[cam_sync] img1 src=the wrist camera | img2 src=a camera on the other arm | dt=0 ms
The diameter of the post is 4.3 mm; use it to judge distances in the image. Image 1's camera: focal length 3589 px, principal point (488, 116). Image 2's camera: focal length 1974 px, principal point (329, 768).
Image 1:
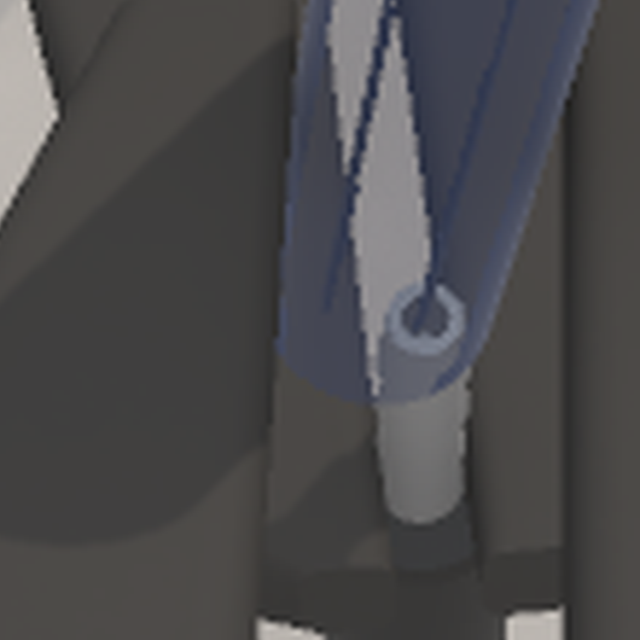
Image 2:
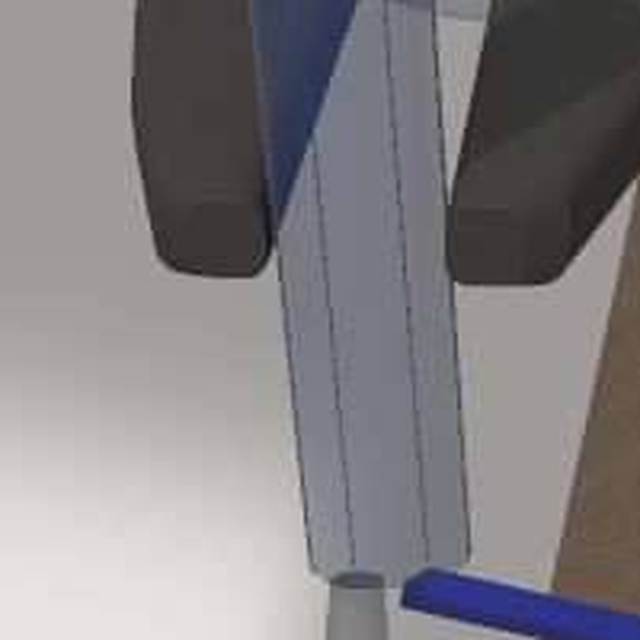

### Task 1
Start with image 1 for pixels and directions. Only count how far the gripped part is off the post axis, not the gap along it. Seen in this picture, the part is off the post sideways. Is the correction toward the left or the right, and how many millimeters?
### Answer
Toward the right, 2.1 mm
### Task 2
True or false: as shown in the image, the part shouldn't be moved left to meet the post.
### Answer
True
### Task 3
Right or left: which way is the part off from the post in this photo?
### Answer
It's off to the left.
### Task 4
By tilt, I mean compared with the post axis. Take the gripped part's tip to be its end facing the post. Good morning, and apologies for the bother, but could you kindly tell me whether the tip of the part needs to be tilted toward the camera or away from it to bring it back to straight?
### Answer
Away
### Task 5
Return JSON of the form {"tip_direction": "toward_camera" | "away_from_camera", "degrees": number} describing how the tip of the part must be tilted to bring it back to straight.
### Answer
{"tip_direction": "away_from_camera", "degrees": 2}
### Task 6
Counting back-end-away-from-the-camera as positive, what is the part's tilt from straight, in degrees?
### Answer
2 degrees
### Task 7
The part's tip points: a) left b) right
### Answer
a
